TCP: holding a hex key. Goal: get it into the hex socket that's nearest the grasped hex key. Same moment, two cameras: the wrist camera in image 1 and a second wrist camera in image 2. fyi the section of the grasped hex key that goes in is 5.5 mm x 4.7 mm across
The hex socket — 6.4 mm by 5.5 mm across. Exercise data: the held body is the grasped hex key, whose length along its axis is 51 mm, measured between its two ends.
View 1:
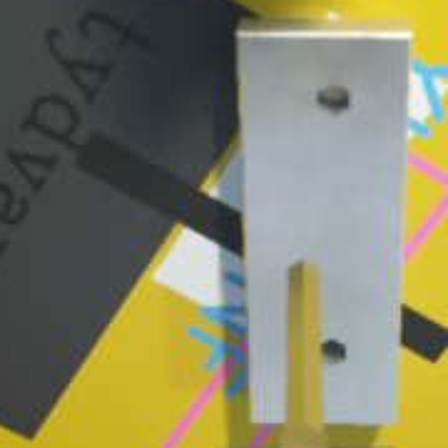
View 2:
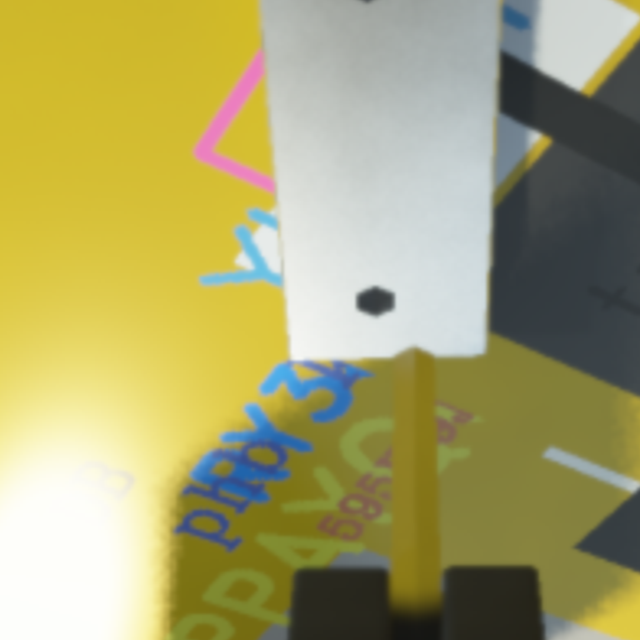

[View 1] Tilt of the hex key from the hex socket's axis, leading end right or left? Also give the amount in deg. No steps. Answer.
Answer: 2° left
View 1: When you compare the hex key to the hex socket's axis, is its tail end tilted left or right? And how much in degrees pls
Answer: 2° right
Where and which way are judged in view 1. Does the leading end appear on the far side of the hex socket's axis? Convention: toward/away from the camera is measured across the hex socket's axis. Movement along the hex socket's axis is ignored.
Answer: yes
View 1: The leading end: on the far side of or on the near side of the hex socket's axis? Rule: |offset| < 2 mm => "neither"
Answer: far side
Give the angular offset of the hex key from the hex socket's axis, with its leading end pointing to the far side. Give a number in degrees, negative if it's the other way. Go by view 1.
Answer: -7
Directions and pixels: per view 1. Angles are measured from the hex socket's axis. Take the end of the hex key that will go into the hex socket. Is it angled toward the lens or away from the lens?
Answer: Toward the lens
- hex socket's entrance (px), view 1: (333, 100)
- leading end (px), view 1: (303, 273)
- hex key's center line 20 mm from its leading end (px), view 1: (303, 368)
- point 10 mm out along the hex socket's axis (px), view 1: (333, 123)
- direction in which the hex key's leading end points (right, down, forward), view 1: [-0.01, -0.50, 0.87]
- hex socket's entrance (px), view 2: (375, 301)
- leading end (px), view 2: (414, 361)
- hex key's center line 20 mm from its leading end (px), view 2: (415, 487)
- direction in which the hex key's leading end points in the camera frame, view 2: [-0.01, -0.50, 0.87]
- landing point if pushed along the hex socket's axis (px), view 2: (406, 209)
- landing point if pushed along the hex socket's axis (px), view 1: (307, 188)
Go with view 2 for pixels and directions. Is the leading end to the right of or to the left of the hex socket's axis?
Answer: right
